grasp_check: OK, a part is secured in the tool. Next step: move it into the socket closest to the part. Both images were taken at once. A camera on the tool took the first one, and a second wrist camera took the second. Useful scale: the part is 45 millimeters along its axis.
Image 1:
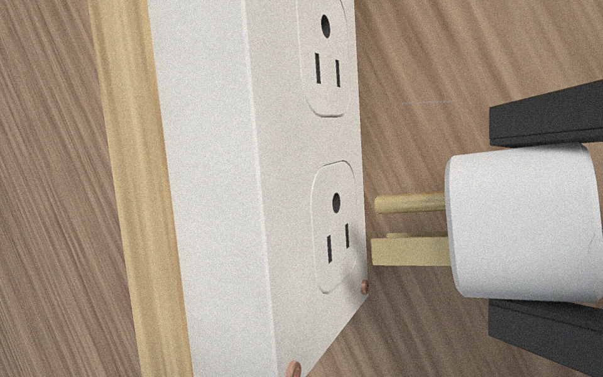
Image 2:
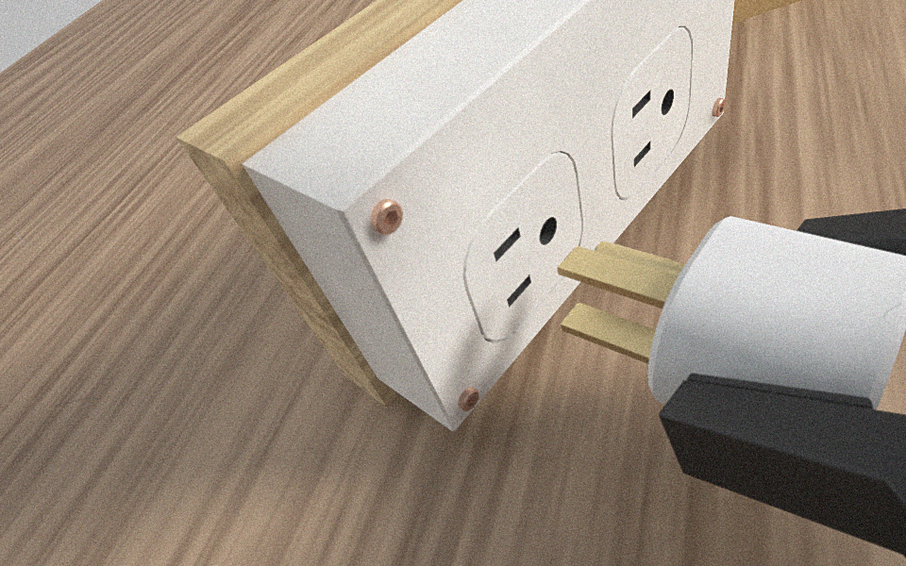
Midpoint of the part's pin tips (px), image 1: (378, 228)
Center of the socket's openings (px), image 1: (337, 224)
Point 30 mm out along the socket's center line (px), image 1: (454, 230)
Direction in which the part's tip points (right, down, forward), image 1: [-0.87, 0.09, 0.48]
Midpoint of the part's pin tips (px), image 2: (581, 271)
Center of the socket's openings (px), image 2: (530, 250)
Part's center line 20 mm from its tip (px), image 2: (696, 308)
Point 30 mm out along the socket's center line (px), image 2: (682, 314)
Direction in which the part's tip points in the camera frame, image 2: [-0.79, -0.30, 0.54]
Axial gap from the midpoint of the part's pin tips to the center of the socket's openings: 12 mm
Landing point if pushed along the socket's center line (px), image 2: (528, 249)
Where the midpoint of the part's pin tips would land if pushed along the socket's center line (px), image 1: (336, 225)
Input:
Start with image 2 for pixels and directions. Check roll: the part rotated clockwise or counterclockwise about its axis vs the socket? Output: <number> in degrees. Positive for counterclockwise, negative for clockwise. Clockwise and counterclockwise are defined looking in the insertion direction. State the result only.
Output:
-9
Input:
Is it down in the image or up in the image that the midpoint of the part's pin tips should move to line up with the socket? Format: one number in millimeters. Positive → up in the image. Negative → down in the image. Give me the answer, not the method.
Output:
0
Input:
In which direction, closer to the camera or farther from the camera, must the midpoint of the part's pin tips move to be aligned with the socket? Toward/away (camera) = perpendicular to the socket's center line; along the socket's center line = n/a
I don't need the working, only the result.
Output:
Farther
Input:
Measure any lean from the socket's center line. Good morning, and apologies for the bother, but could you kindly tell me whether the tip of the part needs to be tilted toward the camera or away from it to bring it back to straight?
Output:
Away
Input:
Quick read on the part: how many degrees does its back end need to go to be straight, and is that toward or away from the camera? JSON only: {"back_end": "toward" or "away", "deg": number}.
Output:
{"back_end": "toward", "deg": 3}
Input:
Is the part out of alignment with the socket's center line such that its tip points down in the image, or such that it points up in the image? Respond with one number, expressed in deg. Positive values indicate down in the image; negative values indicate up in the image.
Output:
+5
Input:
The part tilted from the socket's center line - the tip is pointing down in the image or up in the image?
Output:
Down
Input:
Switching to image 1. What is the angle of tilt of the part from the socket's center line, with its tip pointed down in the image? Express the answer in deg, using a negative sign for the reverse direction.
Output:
+5
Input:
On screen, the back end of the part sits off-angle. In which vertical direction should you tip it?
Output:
Down
